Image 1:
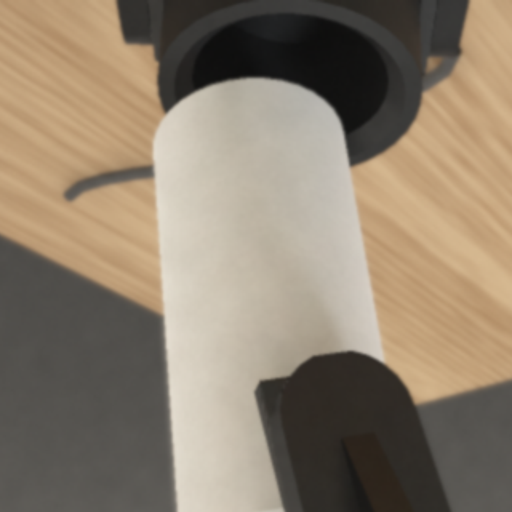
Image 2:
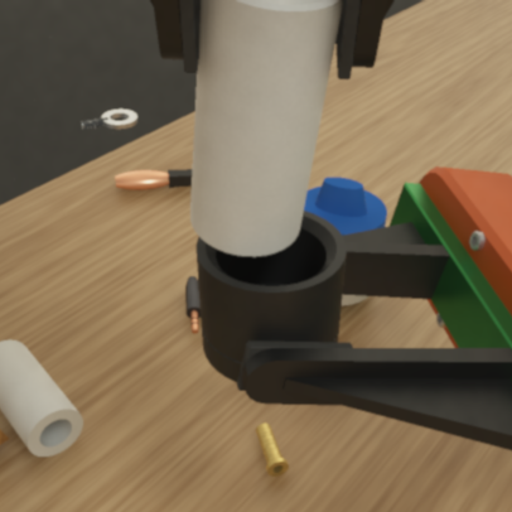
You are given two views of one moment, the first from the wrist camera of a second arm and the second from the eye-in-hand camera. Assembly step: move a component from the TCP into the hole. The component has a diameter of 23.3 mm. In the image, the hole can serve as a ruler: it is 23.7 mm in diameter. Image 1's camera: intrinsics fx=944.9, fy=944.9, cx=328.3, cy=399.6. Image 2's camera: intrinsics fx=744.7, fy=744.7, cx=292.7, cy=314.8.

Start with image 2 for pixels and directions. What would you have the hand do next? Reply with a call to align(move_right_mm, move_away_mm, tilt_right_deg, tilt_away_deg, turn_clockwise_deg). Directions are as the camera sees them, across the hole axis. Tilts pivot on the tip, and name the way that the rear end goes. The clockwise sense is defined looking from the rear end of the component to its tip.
align(5.4, -3.9, -6, 7, 0)

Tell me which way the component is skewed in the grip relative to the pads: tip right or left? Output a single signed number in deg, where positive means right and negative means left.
-5
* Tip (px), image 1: (249, 149)
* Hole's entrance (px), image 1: (290, 98)
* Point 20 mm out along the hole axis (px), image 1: (286, 243)
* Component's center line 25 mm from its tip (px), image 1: (271, 324)
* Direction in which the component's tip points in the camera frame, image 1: [-0.13, -0.89, 0.43]
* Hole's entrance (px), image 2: (271, 245)
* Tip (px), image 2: (245, 218)
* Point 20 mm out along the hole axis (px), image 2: (272, 160)
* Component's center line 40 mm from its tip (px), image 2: (267, 39)
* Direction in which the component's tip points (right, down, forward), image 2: [-0.14, 0.68, 0.72]
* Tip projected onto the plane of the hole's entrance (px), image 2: (246, 235)
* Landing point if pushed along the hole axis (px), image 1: (250, 121)
